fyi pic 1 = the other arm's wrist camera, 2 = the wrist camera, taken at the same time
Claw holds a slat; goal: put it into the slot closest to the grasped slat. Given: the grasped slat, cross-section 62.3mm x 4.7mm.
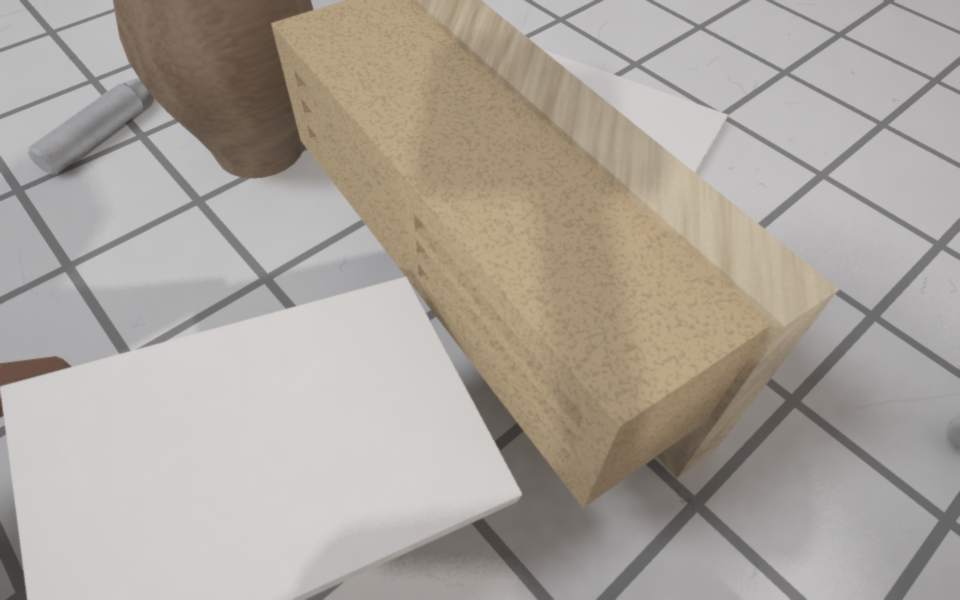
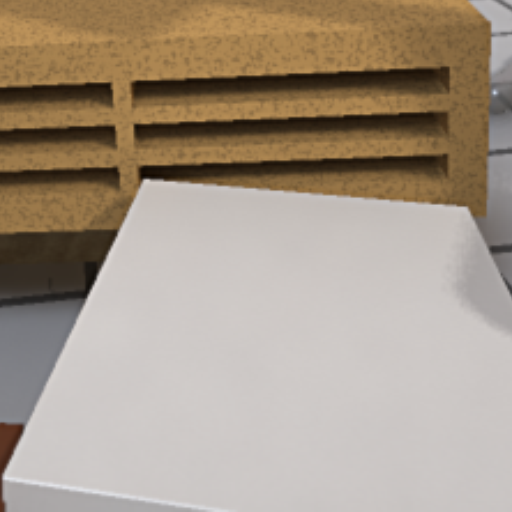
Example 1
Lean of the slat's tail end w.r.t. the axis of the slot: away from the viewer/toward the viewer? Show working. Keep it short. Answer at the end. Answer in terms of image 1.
If it were straight, the slat would be seen about 75° from end-on
It's seen about 70° from end-on
Its tail end leans 75 - 70 = 5° toward the viewer, so its leading end points away from the viewer
Answer: toward

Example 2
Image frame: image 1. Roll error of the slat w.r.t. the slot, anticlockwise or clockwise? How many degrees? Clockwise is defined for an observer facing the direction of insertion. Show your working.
Across its leading end, its midline runs from (406, 282) to (520, 497)
Matched to the slot, that would run from (405, 287) to (522, 493)
So it's rolled about 4° clockwise
Answer: clockwise, 4°

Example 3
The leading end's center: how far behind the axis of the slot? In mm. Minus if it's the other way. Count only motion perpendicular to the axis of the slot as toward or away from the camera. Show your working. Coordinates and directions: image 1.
Image 1: leading end at (457, 379), slot at (486, 356)
Image 2: leading end at (299, 203), slot at (290, 173)
Let g be the gap along the axis, d the offset away from image 1's camera, and s the offset downward in image 1
s ≈ 1.5 mm
In image 1 it looks 8.7 mm out along the axis: 0.95 g + 0.31 d = 8.7
In image 2 it looks 0.3 mm across the axis (right is positive): -0.59 d + 0.81 s = 0.3
Solving: g = 8.7 mm, d = 1.6 mm
Answer: 1.6

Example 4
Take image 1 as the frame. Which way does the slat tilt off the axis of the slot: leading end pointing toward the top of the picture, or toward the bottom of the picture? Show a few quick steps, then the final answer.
Leading end at (457, 379)
50 mm back along its center line: (243, 455)
If it were straight, that would be at (259, 493)
The difference has a component of 40.6 px toward the top of the picture
At about 4.78 px/mm, that's 40.6 / 4.78 = 8.5 mm
Its tail end leans asin(8.5 / 50) = 10° that way, so its leading end points toward the bottom of the picture
Answer: down
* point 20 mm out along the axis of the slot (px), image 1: (414, 397)
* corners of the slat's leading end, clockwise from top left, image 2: (144, 178), (466, 206), (465, 230), (143, 201)
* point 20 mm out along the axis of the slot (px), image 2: (303, 226)
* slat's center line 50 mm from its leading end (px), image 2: (301, 336)
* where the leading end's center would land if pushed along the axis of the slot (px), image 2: (294, 182)
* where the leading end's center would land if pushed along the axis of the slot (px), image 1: (487, 362)
